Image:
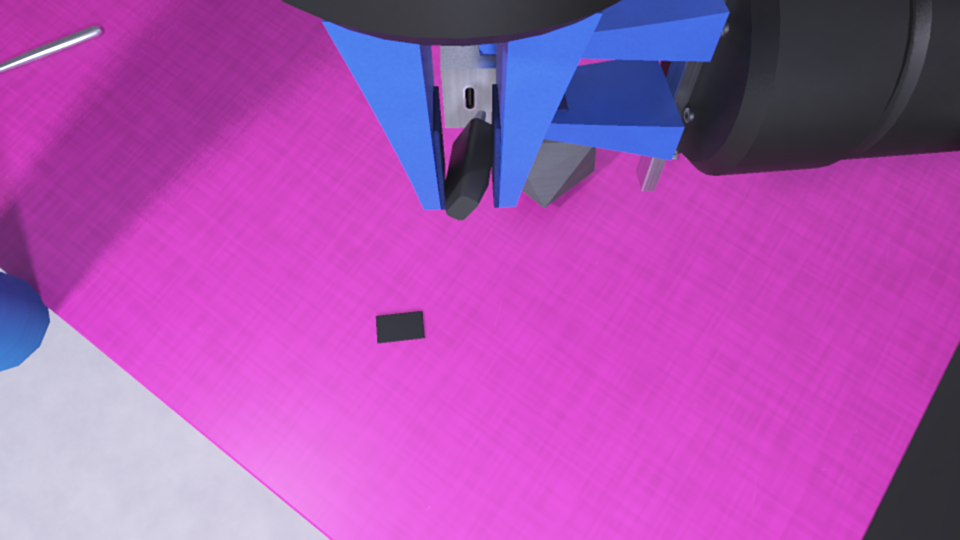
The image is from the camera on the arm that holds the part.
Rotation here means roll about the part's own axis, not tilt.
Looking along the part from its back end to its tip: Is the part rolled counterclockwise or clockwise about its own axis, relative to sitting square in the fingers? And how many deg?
clockwise, 30°
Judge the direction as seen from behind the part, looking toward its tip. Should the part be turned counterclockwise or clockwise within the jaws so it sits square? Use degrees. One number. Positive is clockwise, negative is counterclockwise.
-30
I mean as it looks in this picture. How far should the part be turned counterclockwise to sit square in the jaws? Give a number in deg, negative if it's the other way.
30
